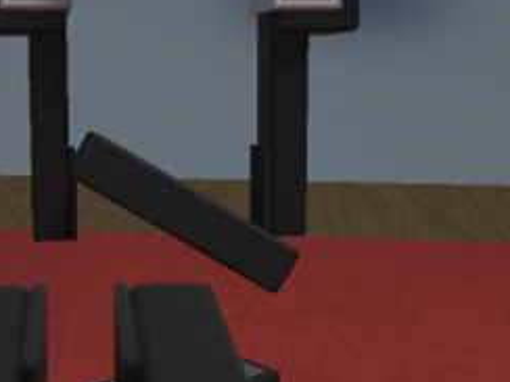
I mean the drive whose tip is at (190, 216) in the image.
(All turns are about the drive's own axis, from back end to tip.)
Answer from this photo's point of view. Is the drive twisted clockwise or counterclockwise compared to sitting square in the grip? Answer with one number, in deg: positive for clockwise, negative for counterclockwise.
31
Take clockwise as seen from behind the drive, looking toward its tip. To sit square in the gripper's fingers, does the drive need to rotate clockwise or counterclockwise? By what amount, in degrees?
clockwise, 31 degrees
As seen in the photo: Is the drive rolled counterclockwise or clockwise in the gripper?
clockwise
